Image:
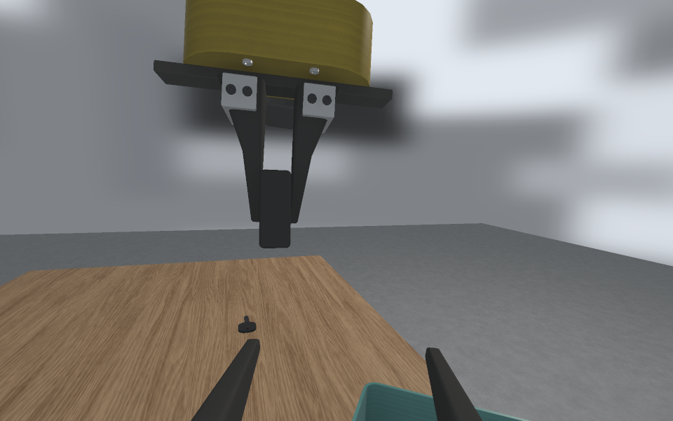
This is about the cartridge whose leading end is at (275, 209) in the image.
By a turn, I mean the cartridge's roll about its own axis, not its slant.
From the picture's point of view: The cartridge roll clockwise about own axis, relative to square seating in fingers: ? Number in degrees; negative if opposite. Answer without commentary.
-2
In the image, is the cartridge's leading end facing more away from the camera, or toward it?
toward
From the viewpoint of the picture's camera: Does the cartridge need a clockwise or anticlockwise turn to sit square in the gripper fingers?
clockwise
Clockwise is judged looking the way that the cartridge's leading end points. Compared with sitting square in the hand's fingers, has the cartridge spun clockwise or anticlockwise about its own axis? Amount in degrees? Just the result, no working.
2° clockwise
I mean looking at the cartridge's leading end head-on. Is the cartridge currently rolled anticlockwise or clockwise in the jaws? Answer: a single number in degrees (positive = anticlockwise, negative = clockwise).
2
